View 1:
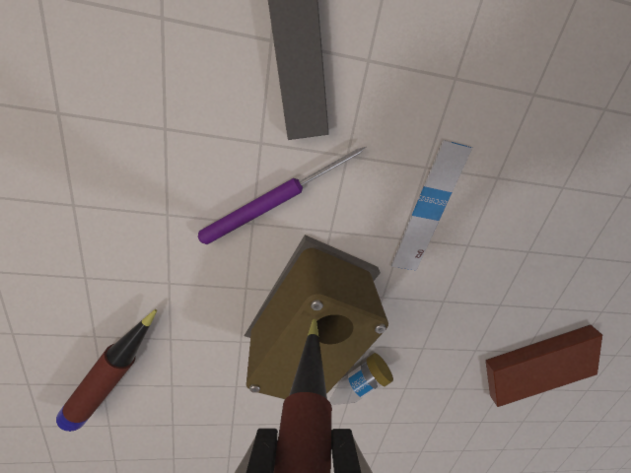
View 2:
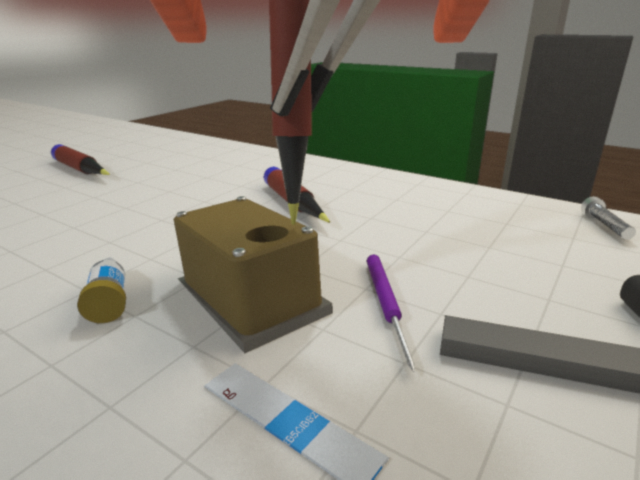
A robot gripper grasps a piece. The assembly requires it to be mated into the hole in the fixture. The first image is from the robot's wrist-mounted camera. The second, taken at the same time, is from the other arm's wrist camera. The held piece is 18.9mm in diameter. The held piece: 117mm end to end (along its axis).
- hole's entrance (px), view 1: (332, 329)
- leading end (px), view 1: (314, 320)
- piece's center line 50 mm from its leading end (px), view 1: (306, 420)
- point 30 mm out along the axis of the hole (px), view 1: (341, 381)
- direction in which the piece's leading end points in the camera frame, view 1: [0.06, -0.54, 0.84]
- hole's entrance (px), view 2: (267, 233)
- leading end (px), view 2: (293, 224)
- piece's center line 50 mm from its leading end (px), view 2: (291, 124)
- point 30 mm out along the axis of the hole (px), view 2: (260, 176)
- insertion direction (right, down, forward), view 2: [0.06, 0.92, 0.40]
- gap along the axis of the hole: 2.5 mm
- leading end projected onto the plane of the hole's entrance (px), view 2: (294, 228)
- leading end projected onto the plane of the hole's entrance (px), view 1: (314, 316)
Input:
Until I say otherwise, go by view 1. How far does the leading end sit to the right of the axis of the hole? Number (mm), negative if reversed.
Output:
-8.4
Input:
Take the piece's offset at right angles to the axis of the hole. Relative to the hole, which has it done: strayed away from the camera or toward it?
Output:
toward
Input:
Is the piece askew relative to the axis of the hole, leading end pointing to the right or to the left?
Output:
right
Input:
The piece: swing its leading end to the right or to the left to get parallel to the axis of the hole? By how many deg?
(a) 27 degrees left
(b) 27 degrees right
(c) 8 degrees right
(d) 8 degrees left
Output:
d
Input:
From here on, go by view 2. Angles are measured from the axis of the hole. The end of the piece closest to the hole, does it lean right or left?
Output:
It leans left.
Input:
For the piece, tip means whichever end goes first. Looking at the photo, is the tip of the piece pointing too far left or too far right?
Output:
It's pointing too far left.
